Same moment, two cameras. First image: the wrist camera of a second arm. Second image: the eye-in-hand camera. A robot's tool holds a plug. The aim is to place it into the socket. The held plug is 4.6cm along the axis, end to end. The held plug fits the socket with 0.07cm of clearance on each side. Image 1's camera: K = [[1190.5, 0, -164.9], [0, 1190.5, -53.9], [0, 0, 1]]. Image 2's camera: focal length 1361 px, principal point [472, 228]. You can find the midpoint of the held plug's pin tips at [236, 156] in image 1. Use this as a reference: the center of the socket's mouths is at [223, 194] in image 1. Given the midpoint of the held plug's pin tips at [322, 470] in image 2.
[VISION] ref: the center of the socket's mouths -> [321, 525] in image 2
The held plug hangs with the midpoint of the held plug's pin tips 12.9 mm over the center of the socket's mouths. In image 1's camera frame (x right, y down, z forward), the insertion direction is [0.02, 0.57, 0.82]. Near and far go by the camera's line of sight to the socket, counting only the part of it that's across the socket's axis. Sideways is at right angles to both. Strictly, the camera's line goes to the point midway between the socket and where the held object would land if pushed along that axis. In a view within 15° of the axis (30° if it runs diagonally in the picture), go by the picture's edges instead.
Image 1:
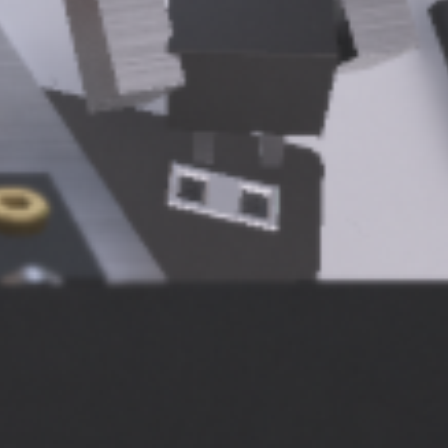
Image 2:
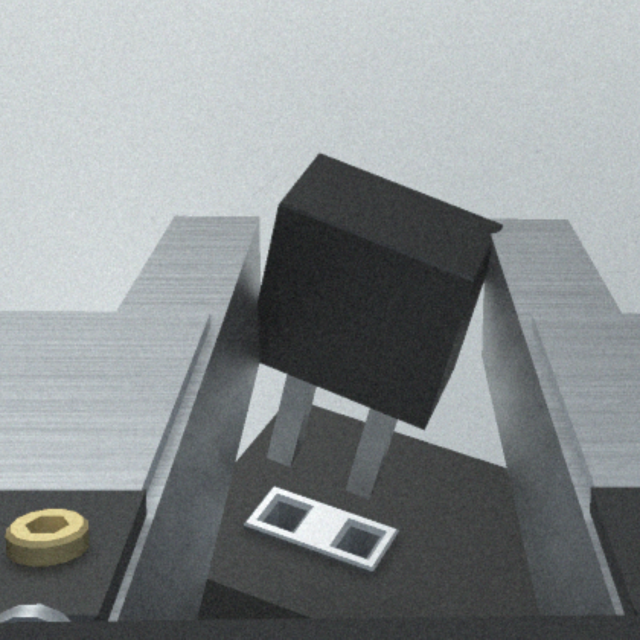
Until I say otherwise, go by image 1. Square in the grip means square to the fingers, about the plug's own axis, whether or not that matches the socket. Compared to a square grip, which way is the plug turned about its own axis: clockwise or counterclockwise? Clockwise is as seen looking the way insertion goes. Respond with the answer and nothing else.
Clockwise
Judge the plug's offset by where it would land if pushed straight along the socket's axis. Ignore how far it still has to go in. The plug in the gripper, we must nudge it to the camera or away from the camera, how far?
To the camera, 1.4 mm.
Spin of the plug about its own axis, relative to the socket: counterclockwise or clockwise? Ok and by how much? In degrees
Counterclockwise, 6 degrees
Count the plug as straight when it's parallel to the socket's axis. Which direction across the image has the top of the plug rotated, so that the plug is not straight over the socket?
Left
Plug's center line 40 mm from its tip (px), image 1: [248, 39]
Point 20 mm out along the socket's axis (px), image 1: [250, 150]
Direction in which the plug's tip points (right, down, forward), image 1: [0.21, 0.60, 0.77]
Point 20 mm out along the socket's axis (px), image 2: [323, 421]
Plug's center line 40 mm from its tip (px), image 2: [383, 252]
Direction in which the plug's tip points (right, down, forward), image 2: [-0.25, 0.78, 0.58]
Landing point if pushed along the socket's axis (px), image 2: [321, 536]
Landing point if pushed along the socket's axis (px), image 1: [219, 184]
